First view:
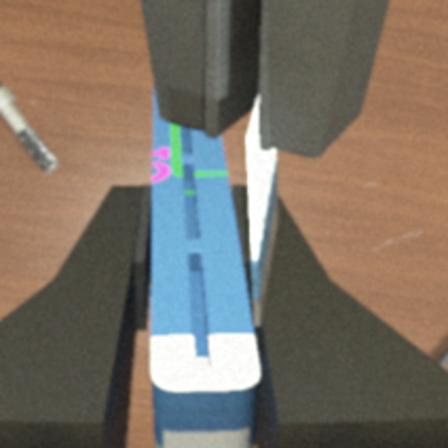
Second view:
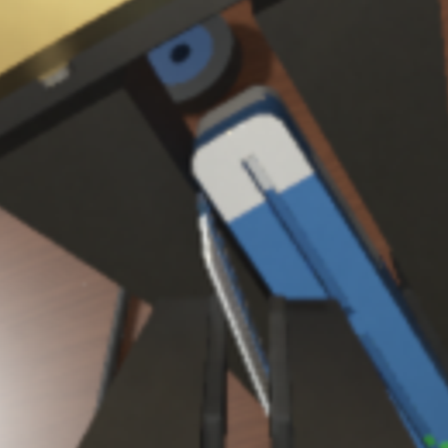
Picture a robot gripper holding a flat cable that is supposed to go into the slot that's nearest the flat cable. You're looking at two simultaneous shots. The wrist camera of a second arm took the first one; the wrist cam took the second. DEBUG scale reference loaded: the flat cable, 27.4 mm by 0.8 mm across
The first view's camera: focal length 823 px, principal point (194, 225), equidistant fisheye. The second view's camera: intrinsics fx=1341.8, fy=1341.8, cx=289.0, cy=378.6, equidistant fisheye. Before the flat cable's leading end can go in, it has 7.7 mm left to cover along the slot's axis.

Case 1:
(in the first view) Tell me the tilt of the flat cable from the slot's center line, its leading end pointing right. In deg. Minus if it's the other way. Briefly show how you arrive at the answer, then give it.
Leading end at (267, 265)
10 mm back along its center line: (265, 203)
If it were straight, that would be at (270, 203)
The difference has a component of 5.5 px left
At about 7.48 px/mm, that's 5.5 / 7.48 = 0.7 mm
Its rear end leans asin(0.7 / 10) = 4° that way, so its leading end points right
=> +4
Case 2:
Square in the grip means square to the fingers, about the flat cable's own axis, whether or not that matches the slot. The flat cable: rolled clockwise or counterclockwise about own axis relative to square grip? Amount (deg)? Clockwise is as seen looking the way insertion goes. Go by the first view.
counterclockwise, 20 deg
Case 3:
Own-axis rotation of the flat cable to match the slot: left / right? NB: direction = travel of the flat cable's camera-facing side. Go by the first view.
right
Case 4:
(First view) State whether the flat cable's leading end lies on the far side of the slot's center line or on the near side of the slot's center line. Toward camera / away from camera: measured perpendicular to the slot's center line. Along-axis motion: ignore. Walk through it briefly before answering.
The first view: leading end at (267, 265), slot at (198, 302)
The second view: leading end at (234, 281), slot at (299, 240)
Let g be the gap along the axis, d the offset away from the first view's camera, and s the offset to the right in the first view
s ≈ 9.6 mm
In the first view it looks 5.2 mm out along the axis: 0.81 g + 0.59 d - 0.03 s = 5.2
In the second view it looks 4.6 mm out along the axis: 0.37 g + 0.88 d + 0.31 s = 4.6
Solving: g = 7.8 mm, d = -1.4 mm
=> near side
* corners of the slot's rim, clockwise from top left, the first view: (188, 250), (201, 250), (211, 365), (196, 365)
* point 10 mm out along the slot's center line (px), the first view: (199, 244)
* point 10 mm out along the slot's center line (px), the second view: (302, 267)
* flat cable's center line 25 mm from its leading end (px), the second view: (247, 356)
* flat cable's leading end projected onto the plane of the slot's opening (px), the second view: (234, 260)
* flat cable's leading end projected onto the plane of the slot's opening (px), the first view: (264, 310)
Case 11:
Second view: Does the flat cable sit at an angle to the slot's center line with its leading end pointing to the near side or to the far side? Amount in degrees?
far side, 2 deg
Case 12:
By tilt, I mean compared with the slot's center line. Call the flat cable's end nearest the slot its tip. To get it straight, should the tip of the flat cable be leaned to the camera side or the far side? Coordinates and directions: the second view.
Lean it 2° to the camera side.
